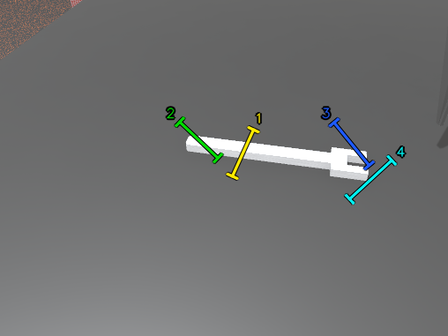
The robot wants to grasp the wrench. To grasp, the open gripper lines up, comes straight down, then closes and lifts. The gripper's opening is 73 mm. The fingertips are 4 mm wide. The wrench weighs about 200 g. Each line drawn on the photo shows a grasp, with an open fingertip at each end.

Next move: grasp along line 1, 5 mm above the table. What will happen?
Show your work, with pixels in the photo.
Open fingertips: (232, 176) and (253, 129)
Way in: clear.
The fingers overlap it by 4 mm from their tips.
Width at the pads: 14 mm
Once gripped, the pads press on it about 5° from head-on.
Weight: about 200 g
Center of mass: (283, 155), 39 mm horizontally from the middle of where it's gripped
The pads can hold that.
Answer: It's held firmly, and lifts cleanly.
